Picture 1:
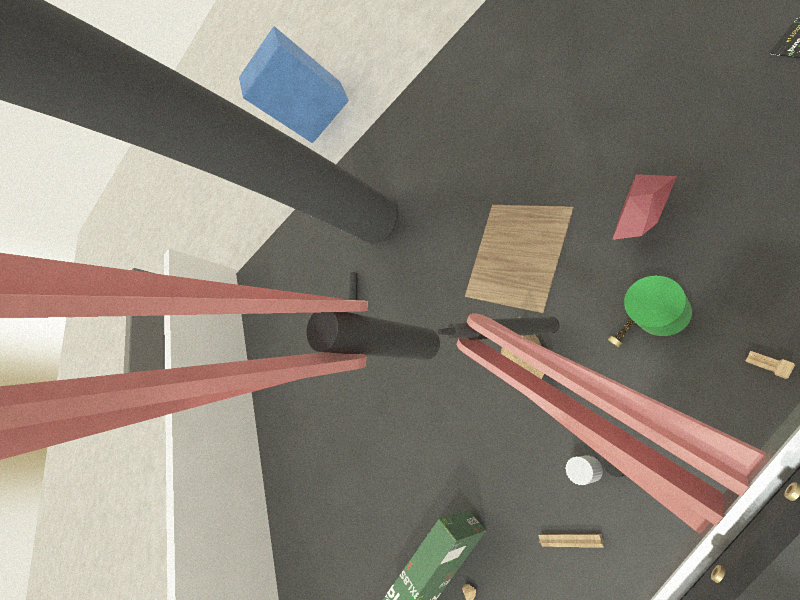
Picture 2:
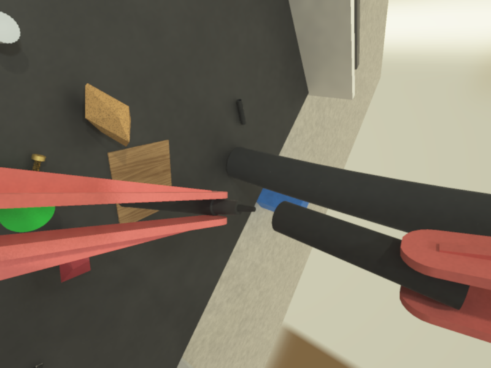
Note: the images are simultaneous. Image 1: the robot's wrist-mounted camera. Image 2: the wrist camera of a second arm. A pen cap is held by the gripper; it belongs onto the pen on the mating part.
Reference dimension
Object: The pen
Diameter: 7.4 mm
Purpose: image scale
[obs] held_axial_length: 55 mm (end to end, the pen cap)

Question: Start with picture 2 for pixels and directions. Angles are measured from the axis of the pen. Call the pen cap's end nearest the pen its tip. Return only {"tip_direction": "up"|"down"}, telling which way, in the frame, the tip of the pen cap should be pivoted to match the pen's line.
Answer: {"tip_direction": "down"}
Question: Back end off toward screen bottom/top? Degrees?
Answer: Toward screen bottom, 14°
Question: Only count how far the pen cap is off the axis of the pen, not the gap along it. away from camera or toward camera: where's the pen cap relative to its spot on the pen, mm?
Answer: toward camera, 8.5 mm
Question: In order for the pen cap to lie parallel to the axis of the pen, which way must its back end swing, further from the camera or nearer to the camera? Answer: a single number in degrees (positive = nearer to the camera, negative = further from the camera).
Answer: -5
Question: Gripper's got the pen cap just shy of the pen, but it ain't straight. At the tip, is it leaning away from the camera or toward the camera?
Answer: Away
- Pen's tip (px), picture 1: [439, 331]
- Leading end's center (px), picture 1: [426, 344]
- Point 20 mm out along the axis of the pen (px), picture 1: [404, 334]
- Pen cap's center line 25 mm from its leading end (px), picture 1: [386, 338]
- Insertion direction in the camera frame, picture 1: [0.74, 0.01, 0.67]
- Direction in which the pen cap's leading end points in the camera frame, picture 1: [0.57, 0.16, 0.80]
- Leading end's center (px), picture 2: [280, 215]
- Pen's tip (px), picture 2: [254, 209]
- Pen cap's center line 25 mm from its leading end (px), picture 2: [346, 241]
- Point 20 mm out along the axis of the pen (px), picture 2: [298, 212]
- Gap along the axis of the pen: 15.9 mm
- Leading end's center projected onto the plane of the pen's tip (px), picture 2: [244, 212]
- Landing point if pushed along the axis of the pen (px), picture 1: [454, 341]
